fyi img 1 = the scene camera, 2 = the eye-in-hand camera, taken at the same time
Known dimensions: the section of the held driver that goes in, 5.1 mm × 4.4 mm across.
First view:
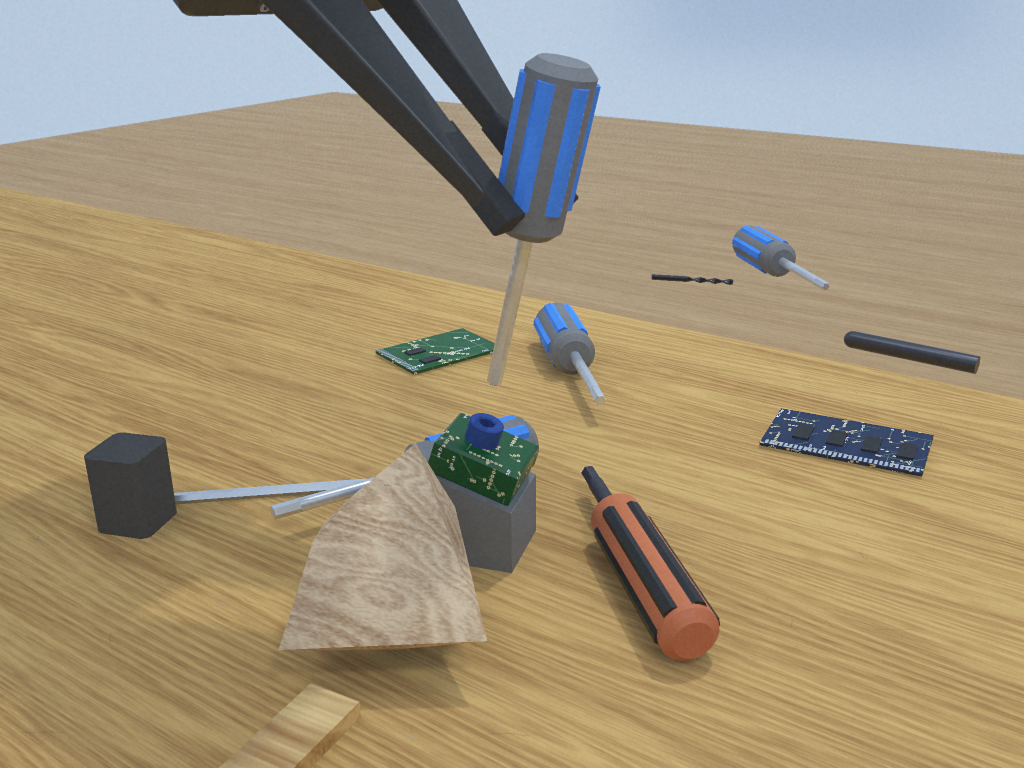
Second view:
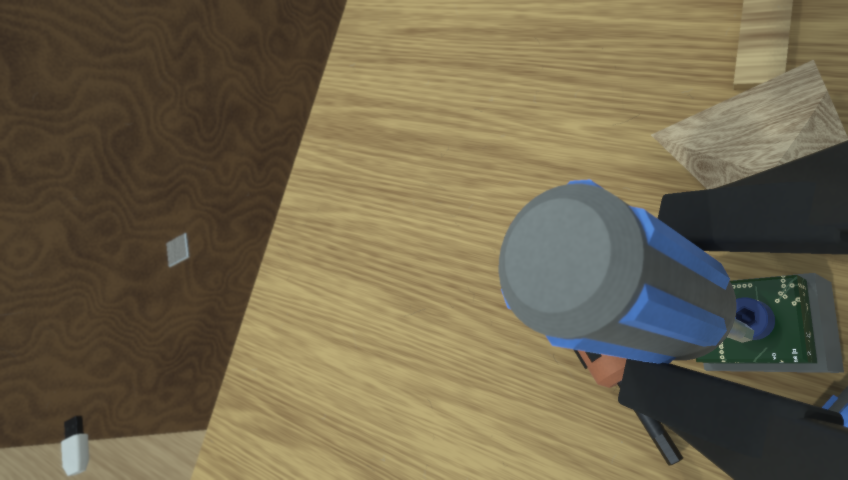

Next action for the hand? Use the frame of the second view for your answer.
Tilt the held driver's rear end 3 degrees down in the image and 4 degrees away from the camera, pivoting on its tip. Twist it 15 degrees counterclockwise, as seen from its rear end. Move the held driver 4.3 mm up in the image and 4.4 mm away from the camera. Then push it straight in.
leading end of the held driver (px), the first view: x=494, y=382
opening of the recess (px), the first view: x=487, y=422
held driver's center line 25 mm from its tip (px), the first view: x=508, y=316
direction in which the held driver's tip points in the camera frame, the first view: [-0.20, 0.86, 0.47]
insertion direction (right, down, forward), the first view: [-0.28, 0.84, 0.46]
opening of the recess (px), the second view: x=744, y=317
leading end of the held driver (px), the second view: x=744, y=333
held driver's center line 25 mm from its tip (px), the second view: x=719, y=323
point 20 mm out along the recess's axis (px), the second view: x=720, y=311
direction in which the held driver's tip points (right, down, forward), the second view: [0.64, 0.22, 0.73]
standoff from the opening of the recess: 11.8 mm
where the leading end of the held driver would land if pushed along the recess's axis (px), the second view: x=758, y=336
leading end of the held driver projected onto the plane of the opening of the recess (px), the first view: x=484, y=412
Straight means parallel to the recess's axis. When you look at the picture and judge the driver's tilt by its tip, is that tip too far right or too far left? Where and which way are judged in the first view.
The tip is too far right.
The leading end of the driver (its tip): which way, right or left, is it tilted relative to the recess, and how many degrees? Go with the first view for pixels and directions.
Right, 5°
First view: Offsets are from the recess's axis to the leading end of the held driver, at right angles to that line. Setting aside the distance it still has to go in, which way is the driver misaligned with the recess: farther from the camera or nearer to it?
Farther
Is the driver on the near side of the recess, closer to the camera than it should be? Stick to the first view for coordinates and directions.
No
